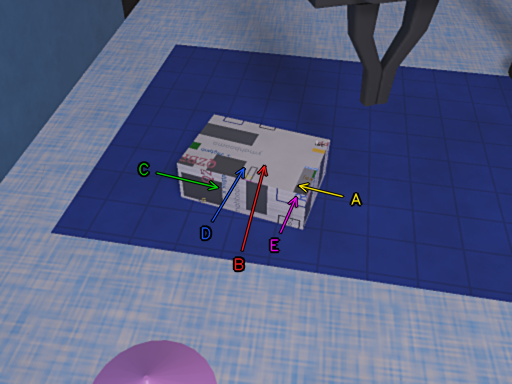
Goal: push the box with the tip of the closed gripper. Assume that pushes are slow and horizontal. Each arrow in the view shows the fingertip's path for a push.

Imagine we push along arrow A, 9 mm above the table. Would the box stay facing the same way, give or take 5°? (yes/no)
yes
